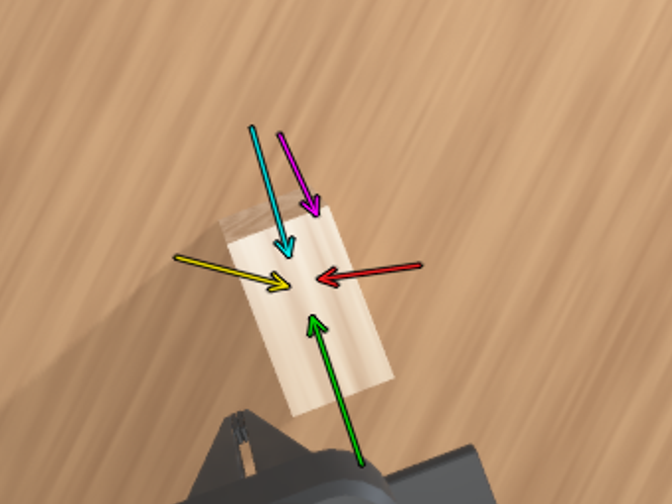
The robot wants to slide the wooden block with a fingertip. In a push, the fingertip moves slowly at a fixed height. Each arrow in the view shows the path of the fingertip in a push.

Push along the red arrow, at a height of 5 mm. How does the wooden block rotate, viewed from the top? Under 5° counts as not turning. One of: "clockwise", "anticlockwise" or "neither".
neither
